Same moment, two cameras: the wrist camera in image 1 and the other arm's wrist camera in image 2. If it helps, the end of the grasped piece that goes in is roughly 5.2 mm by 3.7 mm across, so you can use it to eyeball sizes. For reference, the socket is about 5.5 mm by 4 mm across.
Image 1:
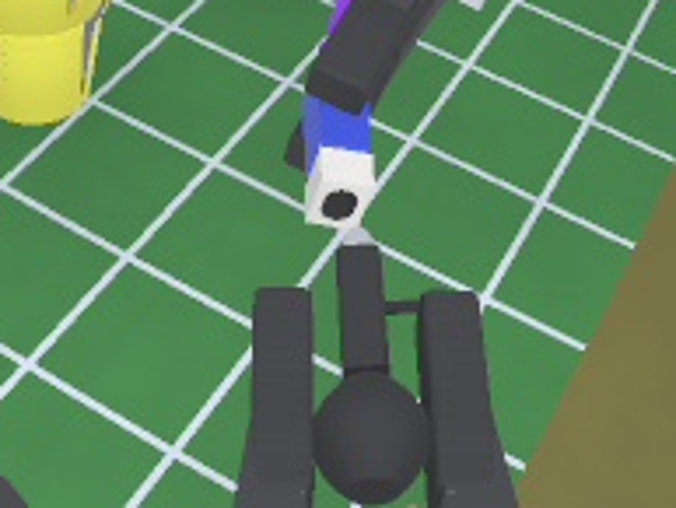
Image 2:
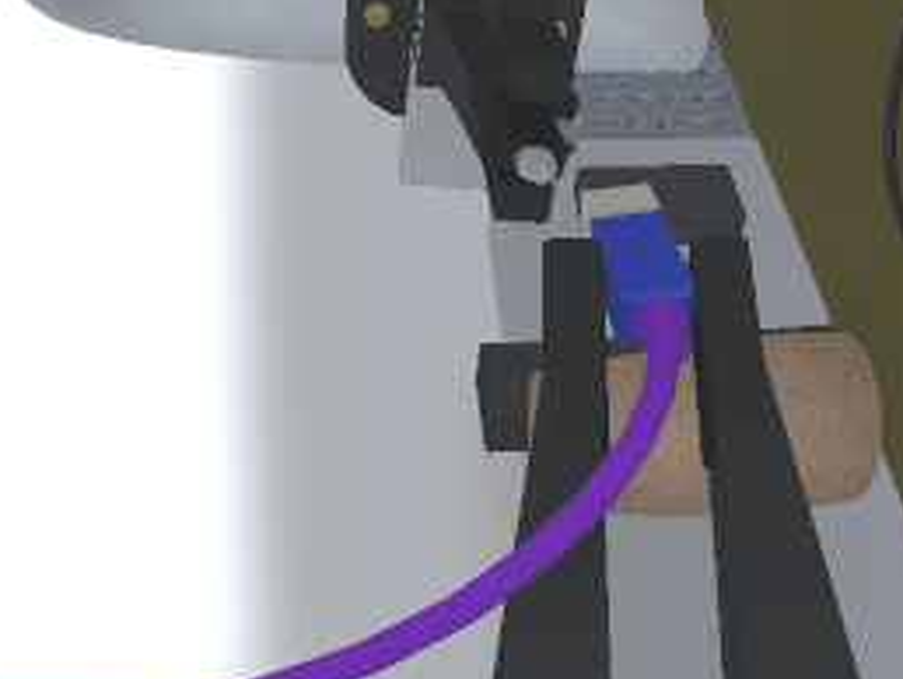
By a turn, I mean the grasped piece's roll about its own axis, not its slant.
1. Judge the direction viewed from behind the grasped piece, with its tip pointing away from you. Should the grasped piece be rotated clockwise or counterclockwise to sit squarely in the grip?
clockwise

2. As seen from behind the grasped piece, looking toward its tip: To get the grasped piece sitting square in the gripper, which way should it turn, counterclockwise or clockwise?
clockwise

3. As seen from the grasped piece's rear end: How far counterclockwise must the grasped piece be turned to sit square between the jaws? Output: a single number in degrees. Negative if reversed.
-9
